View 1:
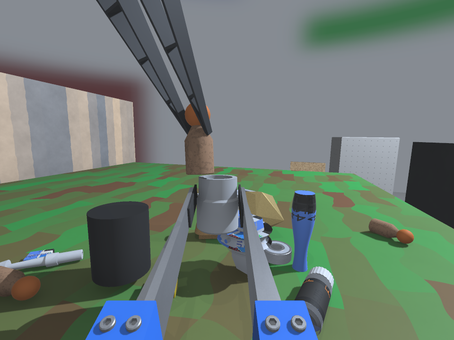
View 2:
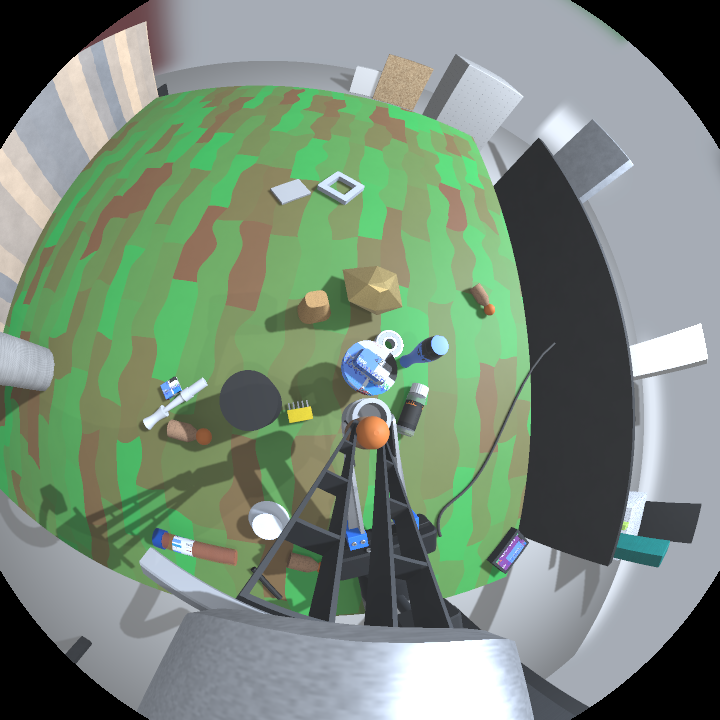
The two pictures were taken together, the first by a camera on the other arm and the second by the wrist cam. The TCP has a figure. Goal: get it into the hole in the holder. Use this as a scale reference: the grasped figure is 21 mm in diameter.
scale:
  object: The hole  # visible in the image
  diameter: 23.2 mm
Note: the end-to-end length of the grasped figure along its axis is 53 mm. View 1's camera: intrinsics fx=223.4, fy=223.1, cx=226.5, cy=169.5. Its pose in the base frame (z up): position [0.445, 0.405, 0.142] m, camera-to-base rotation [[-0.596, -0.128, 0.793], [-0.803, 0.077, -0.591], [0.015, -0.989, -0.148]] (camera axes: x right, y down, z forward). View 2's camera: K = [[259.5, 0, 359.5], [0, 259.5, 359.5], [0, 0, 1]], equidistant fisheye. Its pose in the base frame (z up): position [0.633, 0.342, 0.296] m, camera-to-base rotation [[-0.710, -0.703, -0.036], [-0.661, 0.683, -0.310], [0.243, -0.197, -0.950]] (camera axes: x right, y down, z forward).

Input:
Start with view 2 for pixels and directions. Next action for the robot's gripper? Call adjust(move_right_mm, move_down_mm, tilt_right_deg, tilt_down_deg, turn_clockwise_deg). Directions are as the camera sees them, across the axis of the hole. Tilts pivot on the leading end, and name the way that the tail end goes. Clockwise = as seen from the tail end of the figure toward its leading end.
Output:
adjust(11.1, -11.1, 3, 2, 0)
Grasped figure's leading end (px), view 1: (200, 173)
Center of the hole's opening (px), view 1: (218, 176)
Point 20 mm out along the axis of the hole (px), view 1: (218, 151)
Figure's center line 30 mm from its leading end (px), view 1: (198, 133)
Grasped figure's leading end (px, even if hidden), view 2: (358, 433)
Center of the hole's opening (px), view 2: (372, 418)
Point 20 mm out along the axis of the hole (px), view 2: (380, 417)
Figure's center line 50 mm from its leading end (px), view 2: (375, 432)
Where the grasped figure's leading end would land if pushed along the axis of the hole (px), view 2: (357, 432)
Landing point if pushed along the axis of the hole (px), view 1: (200, 178)
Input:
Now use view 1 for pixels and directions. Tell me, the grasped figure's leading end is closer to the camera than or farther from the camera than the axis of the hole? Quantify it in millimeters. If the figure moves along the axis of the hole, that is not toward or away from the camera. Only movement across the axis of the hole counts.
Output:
Closer, 8 mm
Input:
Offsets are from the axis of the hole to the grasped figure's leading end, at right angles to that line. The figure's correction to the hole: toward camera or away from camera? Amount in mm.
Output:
Away from camera, 8 mm.
